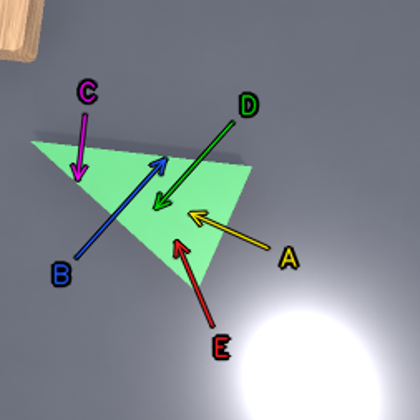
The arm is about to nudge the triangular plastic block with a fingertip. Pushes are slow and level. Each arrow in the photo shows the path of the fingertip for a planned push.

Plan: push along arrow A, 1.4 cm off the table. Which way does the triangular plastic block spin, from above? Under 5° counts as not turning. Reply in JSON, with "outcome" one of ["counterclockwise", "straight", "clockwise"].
{"outcome": "straight"}

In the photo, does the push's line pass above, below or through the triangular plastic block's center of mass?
Through it

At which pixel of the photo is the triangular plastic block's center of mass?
(160, 199)

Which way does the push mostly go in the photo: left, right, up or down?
left

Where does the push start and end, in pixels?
From (267, 248) to (190, 213)
